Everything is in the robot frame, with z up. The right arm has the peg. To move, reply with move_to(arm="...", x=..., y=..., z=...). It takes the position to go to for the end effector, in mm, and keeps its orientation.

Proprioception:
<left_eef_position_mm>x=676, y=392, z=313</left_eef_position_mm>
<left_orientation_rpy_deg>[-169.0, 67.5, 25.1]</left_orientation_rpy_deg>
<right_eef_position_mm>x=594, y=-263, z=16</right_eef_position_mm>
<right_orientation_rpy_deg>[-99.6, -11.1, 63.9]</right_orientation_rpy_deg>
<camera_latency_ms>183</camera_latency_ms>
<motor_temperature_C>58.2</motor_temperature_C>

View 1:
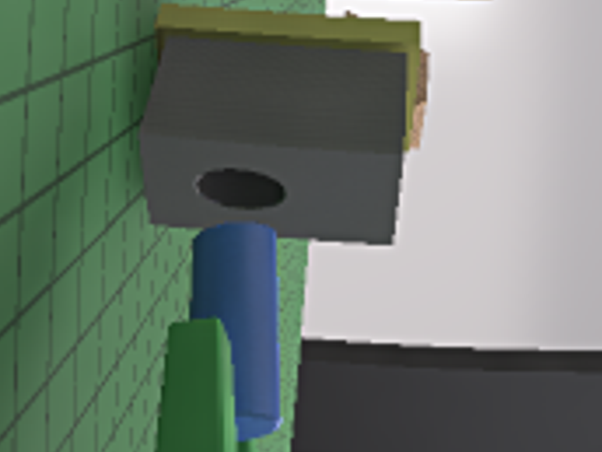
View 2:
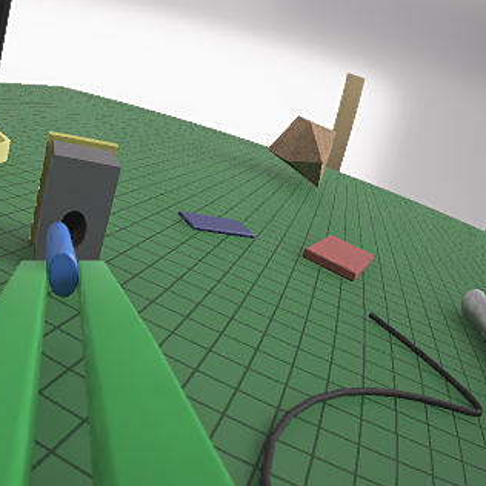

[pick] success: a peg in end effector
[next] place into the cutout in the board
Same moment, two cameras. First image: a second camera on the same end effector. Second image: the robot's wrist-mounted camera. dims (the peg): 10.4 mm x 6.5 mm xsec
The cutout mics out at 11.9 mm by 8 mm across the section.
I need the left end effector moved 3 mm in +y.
move_to(arm="left", x=676, y=395, z=313)
